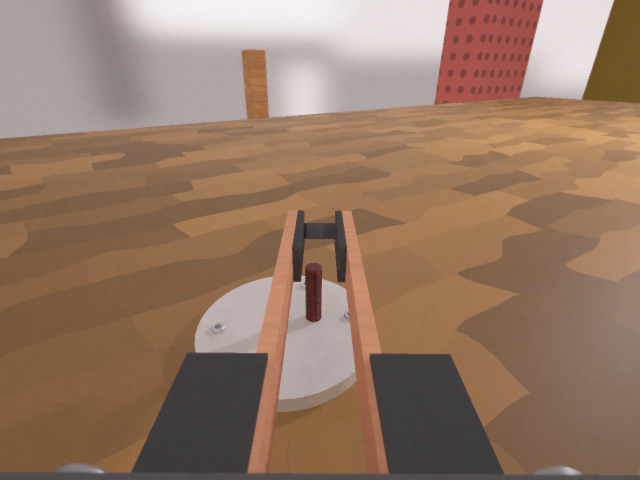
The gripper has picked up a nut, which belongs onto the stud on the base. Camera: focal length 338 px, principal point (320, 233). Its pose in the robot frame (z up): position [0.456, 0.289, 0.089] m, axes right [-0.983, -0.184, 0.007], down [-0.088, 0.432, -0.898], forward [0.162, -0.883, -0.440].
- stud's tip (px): (313, 266)
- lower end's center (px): (319, 238)
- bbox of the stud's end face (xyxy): [305, 262, 321, 271]
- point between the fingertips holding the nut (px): (319, 225)
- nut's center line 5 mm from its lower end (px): (319, 223)
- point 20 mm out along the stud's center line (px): (313, 212)
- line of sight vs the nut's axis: 89 degrees
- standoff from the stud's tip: 10.8 mm
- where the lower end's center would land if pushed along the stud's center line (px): (319, 267)

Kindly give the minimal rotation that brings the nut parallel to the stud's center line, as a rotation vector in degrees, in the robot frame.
[-26, -5, 0]

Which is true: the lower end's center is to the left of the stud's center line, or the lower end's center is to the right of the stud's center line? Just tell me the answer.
right

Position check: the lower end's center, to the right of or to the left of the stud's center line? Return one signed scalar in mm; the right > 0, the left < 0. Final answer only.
2.0

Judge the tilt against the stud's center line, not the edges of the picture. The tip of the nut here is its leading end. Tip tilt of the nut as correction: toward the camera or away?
As correction, the tip should be tilted 26° away from the camera.

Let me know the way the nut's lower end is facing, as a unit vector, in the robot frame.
[-0.08, 0.43, -0.90]

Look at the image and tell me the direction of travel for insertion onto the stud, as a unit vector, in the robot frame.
[0.00, 0.00, -1.00]
